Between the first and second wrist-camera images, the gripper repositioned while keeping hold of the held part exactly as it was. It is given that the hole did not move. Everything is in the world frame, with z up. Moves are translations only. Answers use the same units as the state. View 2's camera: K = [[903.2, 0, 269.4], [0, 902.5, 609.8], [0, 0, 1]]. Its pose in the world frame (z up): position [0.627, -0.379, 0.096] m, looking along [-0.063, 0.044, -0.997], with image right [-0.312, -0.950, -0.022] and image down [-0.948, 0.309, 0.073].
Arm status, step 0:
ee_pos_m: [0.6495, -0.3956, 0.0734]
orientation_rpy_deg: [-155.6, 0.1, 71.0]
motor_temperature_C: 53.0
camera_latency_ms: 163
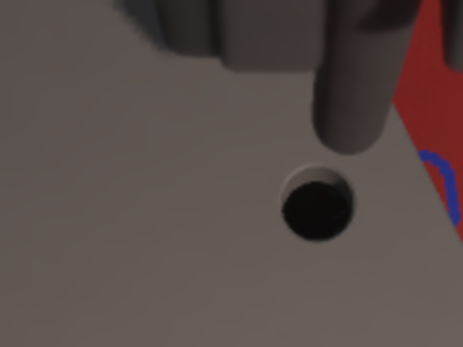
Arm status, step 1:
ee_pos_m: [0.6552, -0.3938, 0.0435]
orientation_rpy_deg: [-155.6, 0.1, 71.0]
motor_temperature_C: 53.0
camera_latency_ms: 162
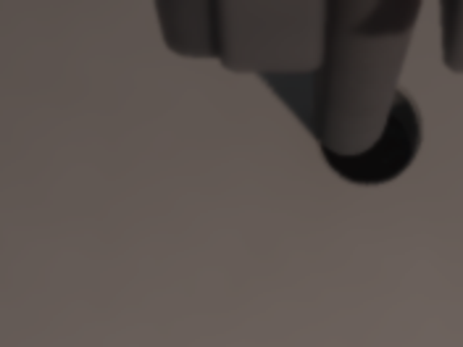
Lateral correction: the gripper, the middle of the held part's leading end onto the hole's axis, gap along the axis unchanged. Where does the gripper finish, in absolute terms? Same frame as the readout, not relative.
[0.6538, -0.3952, 0.0435]
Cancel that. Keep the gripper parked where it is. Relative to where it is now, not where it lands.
[0.0000, 0.0000, 0.0000]
